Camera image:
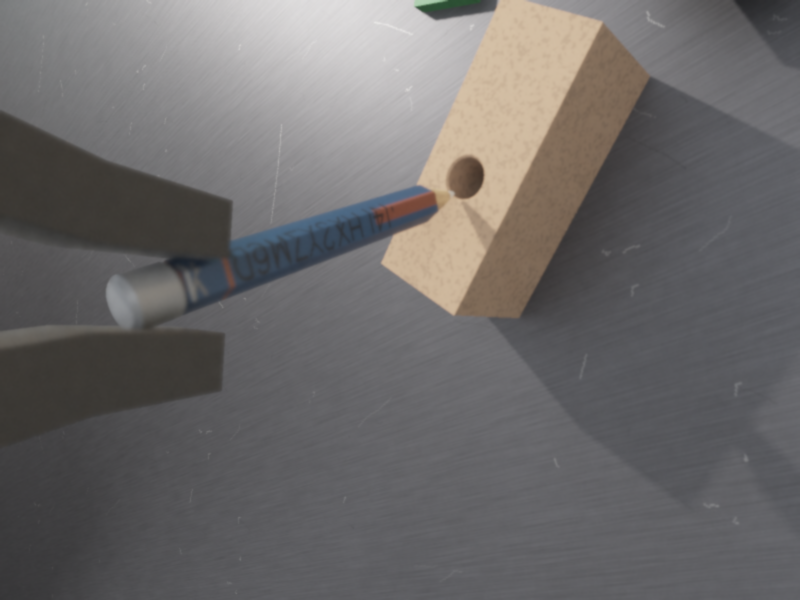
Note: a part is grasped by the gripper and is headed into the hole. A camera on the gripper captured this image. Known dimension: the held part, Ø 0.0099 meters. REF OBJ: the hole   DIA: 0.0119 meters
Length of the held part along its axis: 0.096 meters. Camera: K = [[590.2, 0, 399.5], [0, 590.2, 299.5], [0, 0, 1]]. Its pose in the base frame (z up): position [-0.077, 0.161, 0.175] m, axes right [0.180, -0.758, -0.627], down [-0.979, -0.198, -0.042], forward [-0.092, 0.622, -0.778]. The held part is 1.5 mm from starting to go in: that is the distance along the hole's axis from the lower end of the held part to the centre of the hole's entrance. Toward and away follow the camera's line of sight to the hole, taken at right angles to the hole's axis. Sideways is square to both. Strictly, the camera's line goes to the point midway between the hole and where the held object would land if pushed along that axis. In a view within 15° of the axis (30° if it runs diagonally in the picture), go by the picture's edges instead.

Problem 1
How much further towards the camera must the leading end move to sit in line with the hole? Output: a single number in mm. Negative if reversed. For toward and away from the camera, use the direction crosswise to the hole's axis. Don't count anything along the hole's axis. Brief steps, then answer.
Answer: Leading end at (452, 193), hole at (465, 177)
Gap along the axis ≈ 1.5 mm
Pushed straight in, it lands at (456, 194)
Its miss has a component of 2.9 px farther from the camera
Scale that way ≈ 2.93 px/mm
Offset = 2.9 / 2.93 = 1.0 mm
=> +1.0
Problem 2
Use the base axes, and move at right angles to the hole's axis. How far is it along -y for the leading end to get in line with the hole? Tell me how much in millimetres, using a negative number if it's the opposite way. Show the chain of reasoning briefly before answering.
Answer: Move down in the image ≈ -5.1 mm, along [-0.98, 0.19, 0.00]
Move farther from the camera ≈ -1.0 mm, along [0.19, 0.98, 0.00]
y: -5.1 × 0.19 + -1.0 × 0.98 = -1.9 mm
=> +1.9
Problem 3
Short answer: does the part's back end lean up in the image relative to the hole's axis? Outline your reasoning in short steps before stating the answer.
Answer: Leading end at (452, 193)
50 mm back along its center line: (324, 237)
If it were straight, that would be at (321, 150)
The difference has a component of 80.4 px down in the image
At about 4.69 px/mm, that's 80.4 / 4.69 = 17.1 mm
Its back end leans asin(17.1 / 50) = 20° that way, so its leading end points up in the image
=> No
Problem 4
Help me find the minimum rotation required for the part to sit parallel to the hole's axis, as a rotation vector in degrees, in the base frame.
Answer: [-2, 21, 0]
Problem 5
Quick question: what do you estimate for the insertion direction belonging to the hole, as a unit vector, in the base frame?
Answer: [0.00, 0.00, -1.00]
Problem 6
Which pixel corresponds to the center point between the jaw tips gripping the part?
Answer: (198, 294)
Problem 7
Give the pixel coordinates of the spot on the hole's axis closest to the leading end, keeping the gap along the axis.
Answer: (462, 176)
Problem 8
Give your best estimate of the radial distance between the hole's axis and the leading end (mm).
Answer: 5.2
